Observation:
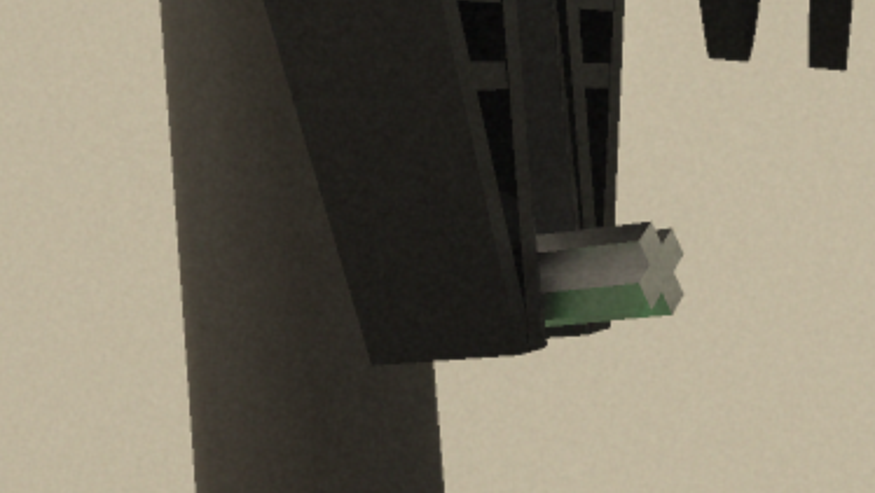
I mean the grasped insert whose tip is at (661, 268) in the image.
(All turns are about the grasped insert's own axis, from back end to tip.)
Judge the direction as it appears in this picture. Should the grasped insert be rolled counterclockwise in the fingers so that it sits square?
No

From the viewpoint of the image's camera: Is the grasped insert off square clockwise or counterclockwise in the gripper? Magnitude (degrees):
Counterclockwise, 31 degrees

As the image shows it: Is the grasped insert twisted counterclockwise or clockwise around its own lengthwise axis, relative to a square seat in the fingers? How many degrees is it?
Counterclockwise, 31 degrees
